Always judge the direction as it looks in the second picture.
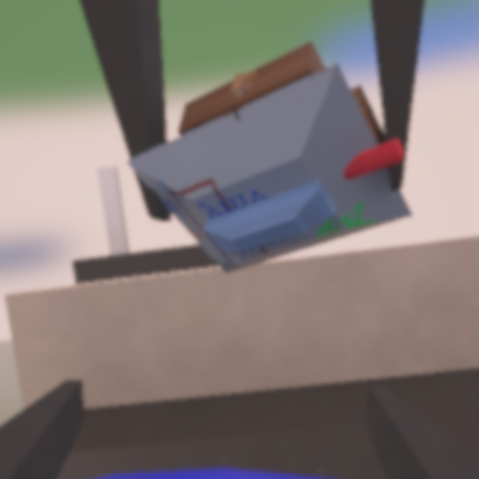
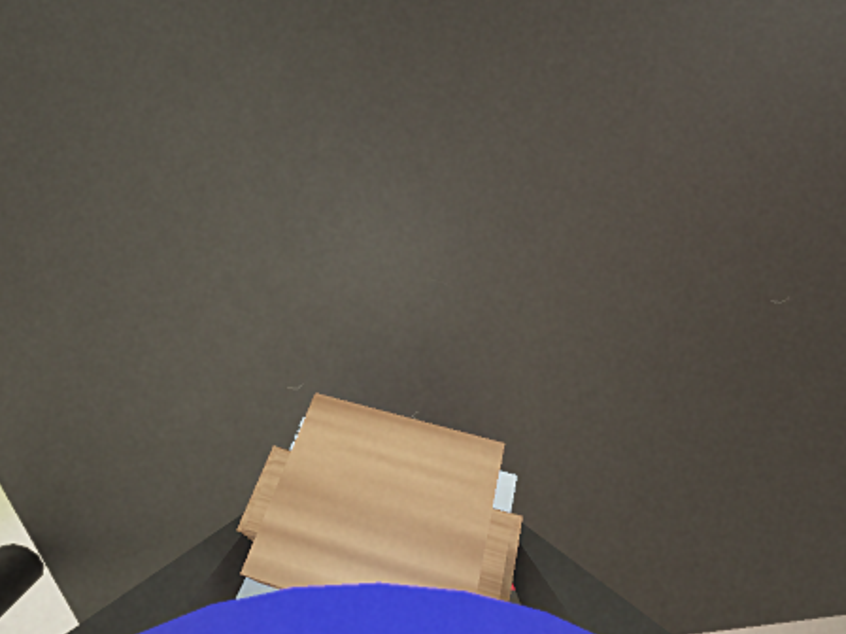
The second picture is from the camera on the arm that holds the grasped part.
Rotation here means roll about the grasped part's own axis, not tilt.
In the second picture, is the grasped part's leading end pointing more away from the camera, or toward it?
Away
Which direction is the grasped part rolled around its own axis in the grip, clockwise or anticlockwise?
Clockwise
